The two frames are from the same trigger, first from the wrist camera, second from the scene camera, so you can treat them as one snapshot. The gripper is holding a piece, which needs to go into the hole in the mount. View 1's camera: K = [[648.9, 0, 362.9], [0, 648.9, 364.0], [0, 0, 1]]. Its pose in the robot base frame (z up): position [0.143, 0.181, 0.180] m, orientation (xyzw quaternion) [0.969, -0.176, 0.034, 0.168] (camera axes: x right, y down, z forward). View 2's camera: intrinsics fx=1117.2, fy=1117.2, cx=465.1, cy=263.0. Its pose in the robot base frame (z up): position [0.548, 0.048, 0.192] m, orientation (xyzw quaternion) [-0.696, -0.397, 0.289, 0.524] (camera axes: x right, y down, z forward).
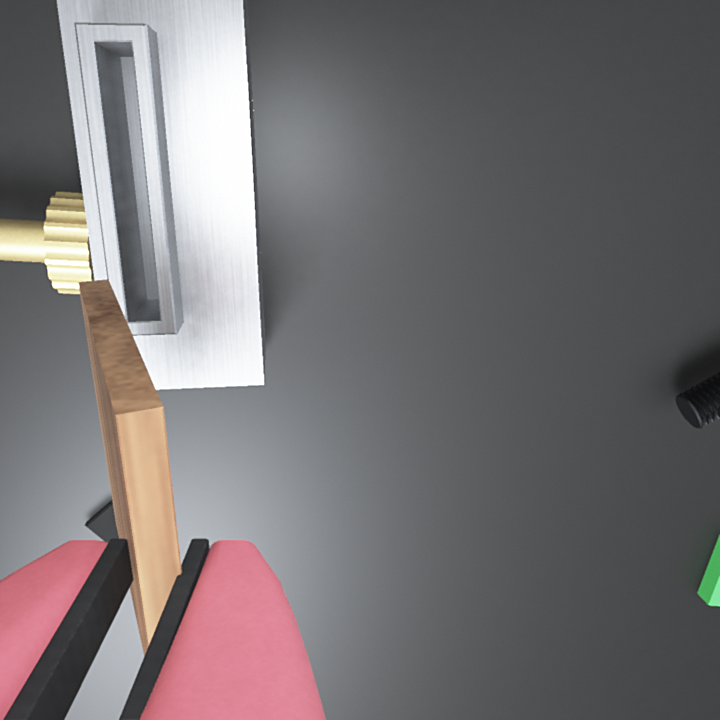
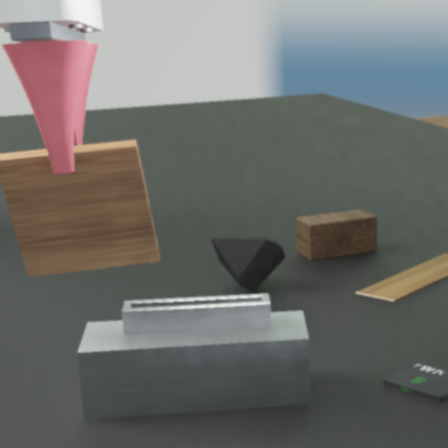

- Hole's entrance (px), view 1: [129, 190]
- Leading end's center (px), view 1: [112, 410]
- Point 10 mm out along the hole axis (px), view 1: [117, 194]
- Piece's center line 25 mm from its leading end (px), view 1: [130, 476]
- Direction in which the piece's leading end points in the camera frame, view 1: [-0.43, -0.37, 0.82]
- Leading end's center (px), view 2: [95, 265]
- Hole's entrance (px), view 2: [197, 301]
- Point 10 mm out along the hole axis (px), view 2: [195, 278]
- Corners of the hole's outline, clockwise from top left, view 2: [131, 302], [261, 295], [262, 300], [130, 307]
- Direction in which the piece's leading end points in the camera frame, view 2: [0.01, 0.81, 0.59]
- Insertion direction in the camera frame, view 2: [-0.01, 0.96, 0.28]
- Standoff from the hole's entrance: 16 mm
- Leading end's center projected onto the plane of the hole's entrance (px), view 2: [98, 303]
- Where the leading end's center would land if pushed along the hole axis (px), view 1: [130, 381]

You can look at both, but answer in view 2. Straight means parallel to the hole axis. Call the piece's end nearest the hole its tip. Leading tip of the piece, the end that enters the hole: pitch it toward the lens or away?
Toward the lens

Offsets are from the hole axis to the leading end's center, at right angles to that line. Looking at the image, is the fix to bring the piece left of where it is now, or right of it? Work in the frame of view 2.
The fix is to bring it right.

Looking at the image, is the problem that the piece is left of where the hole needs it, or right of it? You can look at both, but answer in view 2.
It's left of it.

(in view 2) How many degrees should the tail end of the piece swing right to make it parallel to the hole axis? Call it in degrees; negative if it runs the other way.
6.4

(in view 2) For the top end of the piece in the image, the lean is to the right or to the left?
left

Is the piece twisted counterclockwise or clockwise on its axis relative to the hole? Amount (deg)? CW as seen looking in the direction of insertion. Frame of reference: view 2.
0.0°
